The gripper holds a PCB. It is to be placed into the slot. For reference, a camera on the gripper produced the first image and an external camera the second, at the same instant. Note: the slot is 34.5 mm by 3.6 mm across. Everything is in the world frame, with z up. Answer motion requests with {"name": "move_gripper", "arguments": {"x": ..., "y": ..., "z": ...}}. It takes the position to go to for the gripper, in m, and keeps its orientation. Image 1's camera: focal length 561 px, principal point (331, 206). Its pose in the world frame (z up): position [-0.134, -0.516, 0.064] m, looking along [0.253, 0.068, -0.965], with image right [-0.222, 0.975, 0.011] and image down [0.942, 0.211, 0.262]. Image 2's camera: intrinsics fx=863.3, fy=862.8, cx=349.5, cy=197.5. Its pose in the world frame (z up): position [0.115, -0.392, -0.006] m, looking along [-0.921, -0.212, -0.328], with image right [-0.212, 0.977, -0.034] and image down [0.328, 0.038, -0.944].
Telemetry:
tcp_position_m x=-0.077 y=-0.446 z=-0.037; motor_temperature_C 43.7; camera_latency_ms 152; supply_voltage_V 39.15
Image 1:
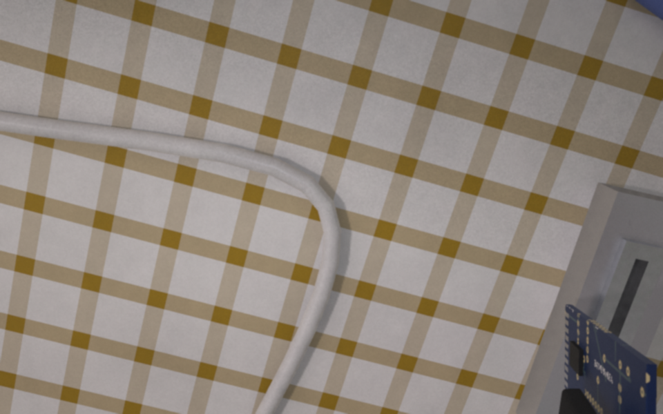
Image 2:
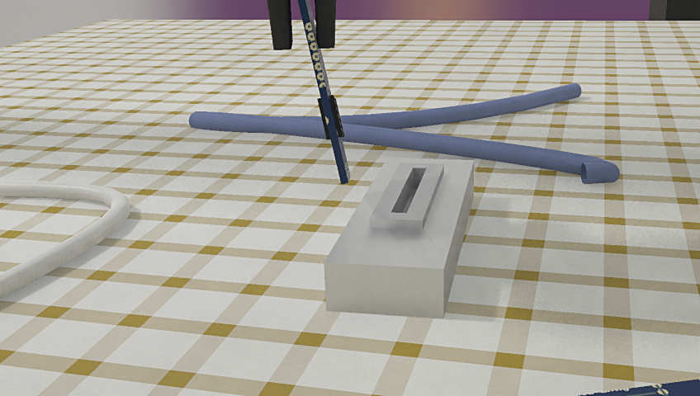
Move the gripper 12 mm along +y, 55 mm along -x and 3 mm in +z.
{"name": "move_gripper", "arguments": {"x": -0.132, "y": -0.434, "z": -0.034}}
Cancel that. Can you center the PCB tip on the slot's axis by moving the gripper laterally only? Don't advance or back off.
{"name": "move_gripper", "arguments": {"x": -0.091, "y": -0.433, "z": -0.037}}
